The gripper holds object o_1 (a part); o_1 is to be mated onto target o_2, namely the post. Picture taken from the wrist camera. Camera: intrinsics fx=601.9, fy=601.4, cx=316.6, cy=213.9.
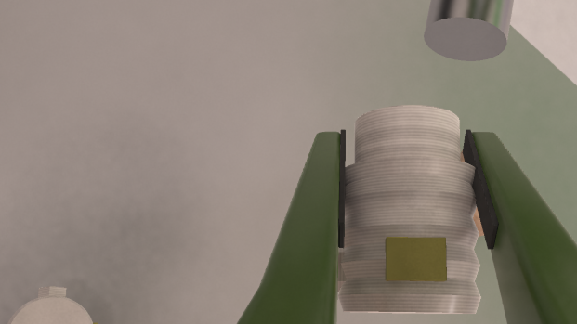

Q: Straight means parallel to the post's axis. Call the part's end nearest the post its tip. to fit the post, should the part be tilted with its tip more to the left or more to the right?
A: right
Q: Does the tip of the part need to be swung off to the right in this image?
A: Yes.
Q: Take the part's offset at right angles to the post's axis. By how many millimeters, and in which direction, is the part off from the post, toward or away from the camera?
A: 4.1 mm away from the camera
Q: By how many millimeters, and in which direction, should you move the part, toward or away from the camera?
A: 4.1 mm toward the camera
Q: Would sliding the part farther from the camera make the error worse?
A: Yes
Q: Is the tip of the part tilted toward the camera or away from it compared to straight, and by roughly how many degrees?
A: Toward the camera, 4°
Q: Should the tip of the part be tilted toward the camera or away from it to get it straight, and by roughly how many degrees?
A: Away from the camera, 4°
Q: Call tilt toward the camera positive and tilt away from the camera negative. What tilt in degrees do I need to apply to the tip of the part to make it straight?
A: -4°
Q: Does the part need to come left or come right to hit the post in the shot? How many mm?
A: Right, 7.9 mm
